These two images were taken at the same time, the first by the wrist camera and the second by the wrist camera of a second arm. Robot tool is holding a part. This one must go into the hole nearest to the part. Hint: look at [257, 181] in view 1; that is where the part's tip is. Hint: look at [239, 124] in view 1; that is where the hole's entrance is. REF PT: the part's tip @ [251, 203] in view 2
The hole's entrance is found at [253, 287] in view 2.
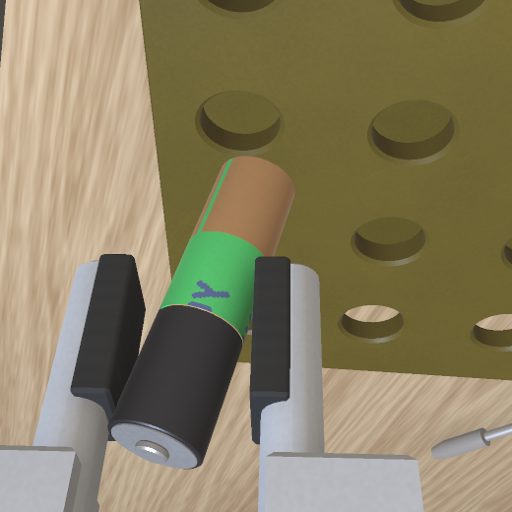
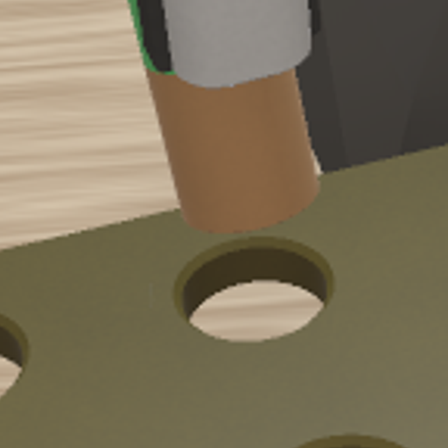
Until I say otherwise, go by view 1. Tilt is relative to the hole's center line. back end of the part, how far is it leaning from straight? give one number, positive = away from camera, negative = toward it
+5°

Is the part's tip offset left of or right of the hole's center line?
right

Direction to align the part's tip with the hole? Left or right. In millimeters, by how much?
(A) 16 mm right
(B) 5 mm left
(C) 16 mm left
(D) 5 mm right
B

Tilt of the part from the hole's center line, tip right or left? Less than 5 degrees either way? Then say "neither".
right

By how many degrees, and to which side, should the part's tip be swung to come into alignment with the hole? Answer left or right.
13 degrees, left

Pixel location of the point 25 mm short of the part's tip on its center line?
[212, 296]

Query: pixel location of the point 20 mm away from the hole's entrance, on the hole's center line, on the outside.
[230, 201]

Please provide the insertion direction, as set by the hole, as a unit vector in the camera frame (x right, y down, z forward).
[0.07, -0.69, 0.72]

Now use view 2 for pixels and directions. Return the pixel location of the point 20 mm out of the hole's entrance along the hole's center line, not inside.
[235, 136]

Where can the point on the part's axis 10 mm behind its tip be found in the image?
[230, 113]

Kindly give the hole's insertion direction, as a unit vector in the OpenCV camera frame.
[0.08, 0.73, 0.67]

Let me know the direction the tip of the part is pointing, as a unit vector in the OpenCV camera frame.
[0.20, 0.84, 0.50]

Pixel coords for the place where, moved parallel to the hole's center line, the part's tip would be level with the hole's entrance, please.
[263, 313]

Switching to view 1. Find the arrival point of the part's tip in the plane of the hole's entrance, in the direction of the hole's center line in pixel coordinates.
[262, 126]

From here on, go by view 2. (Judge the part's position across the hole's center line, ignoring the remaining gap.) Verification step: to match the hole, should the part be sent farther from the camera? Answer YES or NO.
YES

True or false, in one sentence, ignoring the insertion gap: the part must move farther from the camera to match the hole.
True, it must move farther from the camera.
